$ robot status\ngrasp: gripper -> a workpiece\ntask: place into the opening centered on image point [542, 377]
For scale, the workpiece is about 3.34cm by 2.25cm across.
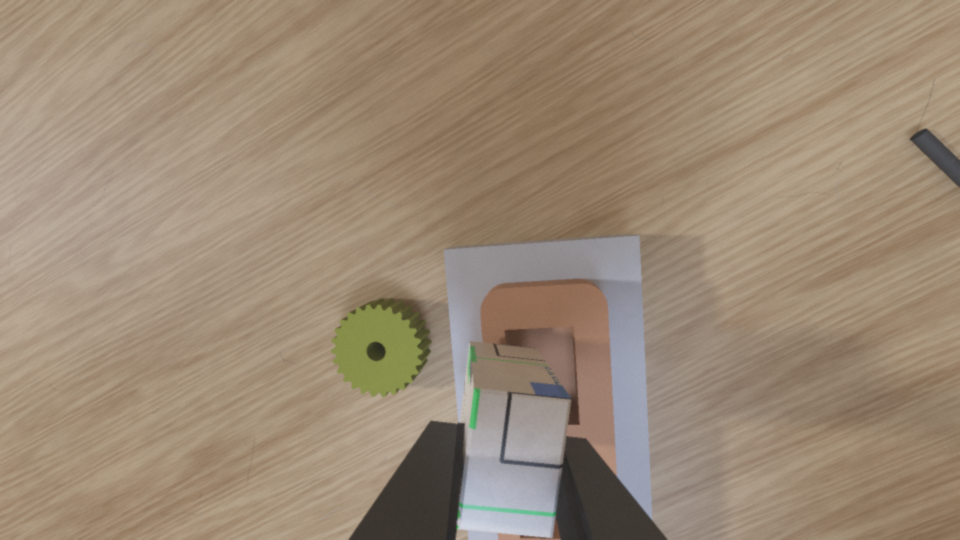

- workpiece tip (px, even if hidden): (496, 393)
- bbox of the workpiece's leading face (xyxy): [460, 343, 533, 442]
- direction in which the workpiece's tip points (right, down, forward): [-0.04, -0.07, 1.00]
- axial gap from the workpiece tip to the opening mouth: 5.8 mm
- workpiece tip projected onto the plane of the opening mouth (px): (498, 386)
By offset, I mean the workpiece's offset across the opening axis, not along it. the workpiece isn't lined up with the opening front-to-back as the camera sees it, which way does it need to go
forward, toward the camera
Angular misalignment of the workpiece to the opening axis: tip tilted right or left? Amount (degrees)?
left, 9°
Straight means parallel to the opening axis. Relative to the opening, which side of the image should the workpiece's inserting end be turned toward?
Right
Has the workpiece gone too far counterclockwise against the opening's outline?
No
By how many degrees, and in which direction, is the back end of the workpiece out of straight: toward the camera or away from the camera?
3°, toward the camera
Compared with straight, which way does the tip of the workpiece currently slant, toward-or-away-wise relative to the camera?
Away from the camera
